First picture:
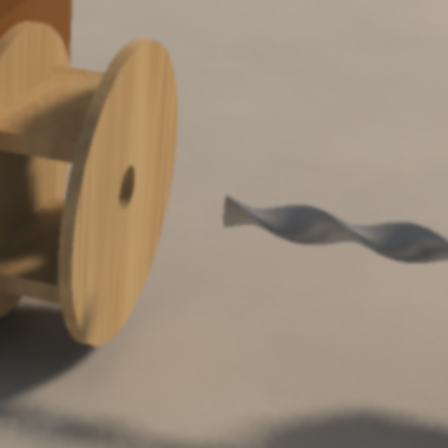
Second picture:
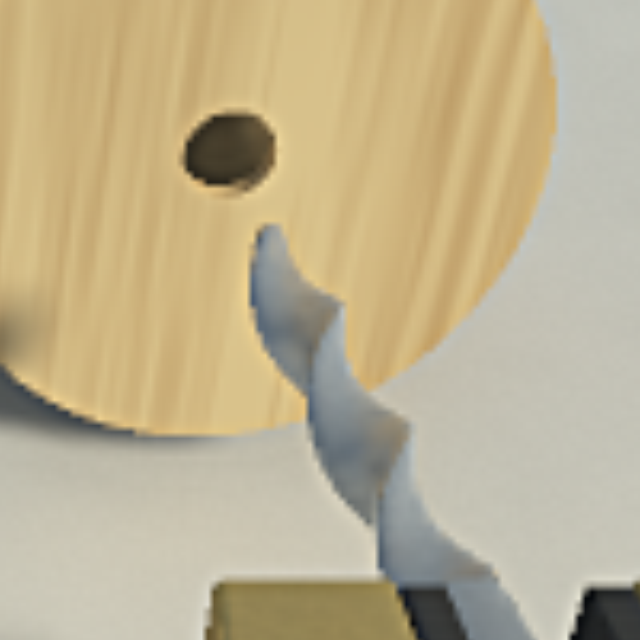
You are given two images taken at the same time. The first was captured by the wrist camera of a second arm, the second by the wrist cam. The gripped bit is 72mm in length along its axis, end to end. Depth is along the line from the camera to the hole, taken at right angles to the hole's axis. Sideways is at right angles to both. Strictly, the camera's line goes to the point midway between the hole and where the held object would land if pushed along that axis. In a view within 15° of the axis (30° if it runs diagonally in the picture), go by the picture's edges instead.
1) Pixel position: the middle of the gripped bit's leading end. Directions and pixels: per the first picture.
(225, 211)

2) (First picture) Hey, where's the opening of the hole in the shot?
(127, 188)

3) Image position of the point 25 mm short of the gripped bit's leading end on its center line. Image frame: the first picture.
(399, 241)

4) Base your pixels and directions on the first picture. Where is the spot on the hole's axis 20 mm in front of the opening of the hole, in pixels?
(257, 213)

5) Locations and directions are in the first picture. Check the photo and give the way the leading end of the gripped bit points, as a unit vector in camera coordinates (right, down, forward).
[-0.91, -0.17, 0.39]

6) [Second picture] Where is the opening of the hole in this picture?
(229, 155)

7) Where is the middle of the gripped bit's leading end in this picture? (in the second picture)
(270, 260)

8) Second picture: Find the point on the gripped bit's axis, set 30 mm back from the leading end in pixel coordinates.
(402, 512)

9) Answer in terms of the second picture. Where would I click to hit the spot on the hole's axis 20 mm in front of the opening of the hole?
(286, 285)

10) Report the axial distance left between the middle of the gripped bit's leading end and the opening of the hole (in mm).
15.2 mm

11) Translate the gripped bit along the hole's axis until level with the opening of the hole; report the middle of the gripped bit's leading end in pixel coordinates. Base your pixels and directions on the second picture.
(228, 163)

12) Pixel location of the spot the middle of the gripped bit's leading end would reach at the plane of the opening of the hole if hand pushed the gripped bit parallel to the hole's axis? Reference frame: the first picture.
(127, 192)

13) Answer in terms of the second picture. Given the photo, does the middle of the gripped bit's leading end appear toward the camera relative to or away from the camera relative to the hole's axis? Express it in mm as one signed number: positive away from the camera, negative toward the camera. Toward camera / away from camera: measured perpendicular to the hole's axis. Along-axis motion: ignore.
0.6

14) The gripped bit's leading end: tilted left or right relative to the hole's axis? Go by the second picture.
Left

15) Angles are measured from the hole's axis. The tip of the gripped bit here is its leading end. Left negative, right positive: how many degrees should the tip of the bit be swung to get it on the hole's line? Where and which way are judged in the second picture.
2.1°

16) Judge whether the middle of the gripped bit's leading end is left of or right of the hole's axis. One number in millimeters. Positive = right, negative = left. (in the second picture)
-0.3
